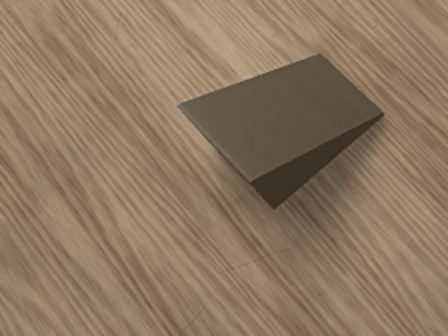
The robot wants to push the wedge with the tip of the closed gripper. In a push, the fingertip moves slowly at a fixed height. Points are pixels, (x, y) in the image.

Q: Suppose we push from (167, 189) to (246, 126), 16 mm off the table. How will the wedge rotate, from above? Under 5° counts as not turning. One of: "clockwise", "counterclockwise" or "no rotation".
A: clockwise
